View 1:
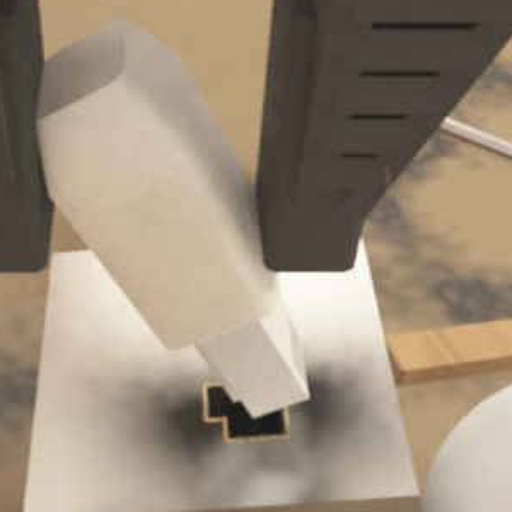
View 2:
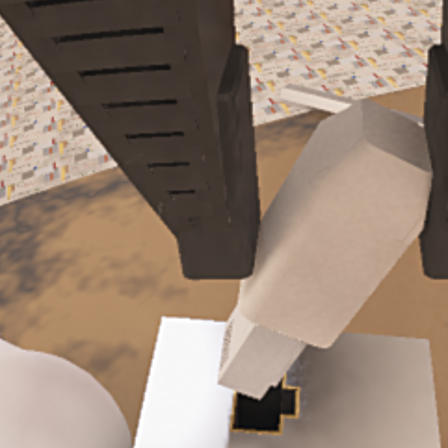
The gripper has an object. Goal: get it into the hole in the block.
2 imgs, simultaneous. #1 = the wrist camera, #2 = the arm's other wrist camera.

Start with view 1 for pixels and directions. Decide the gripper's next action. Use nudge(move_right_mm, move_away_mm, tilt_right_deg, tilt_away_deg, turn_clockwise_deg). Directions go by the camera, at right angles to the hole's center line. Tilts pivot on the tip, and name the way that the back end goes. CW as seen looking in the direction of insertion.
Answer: nudge(-2.9, 1.5, 22, 1, 0)
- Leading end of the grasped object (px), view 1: (277, 371)
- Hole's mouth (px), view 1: (253, 399)
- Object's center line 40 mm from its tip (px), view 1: (95, 91)
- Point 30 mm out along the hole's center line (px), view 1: (240, 194)
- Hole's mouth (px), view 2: (258, 399)
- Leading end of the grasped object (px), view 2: (241, 362)
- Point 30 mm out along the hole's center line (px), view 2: (269, 240)
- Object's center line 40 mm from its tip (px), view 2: (385, 150)
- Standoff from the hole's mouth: 6.2 mm
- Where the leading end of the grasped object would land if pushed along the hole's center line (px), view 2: (240, 390)
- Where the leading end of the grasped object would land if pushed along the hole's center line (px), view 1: (278, 407)
